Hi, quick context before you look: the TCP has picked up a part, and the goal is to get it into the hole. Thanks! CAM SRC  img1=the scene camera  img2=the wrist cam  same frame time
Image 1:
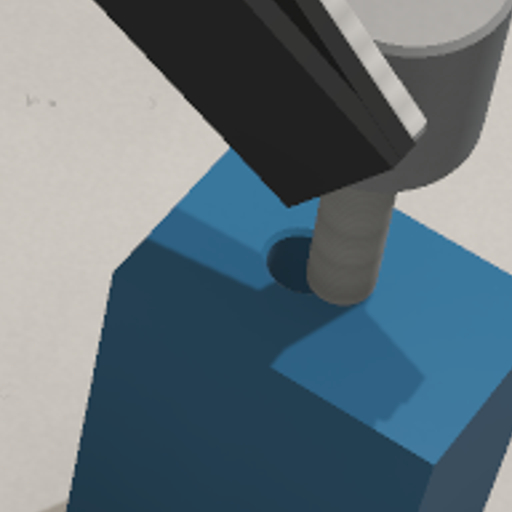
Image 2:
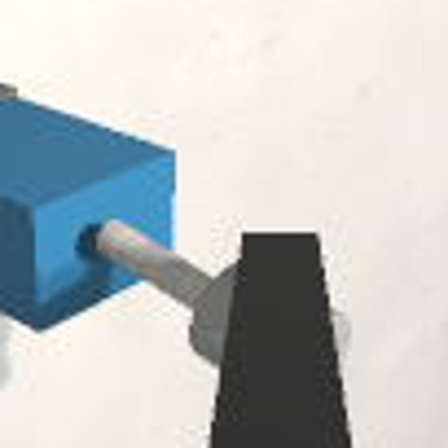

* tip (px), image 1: (341, 275)
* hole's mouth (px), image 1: (304, 260)
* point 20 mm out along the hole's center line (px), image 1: (351, 85)
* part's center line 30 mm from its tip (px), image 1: (389, 44)
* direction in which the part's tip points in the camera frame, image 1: [-0.01, 0.50, 0.87]
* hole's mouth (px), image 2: (91, 243)
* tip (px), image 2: (109, 236)
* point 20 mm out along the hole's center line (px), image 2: (192, 288)
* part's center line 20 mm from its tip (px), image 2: (210, 298)
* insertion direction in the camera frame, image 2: [-0.79, -0.36, 0.49]
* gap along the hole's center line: 1 mm
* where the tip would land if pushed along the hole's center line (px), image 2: (107, 235)
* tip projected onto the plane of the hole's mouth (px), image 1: (340, 279)

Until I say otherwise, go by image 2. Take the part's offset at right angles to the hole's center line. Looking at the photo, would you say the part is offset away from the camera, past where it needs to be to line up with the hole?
Yes

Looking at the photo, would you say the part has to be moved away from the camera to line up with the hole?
No

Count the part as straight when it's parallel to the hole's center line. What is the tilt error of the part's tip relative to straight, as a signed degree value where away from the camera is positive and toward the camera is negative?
-6°

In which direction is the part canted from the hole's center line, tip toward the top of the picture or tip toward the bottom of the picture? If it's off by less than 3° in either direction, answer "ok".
up

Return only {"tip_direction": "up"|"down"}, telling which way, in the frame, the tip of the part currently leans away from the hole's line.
{"tip_direction": "up"}
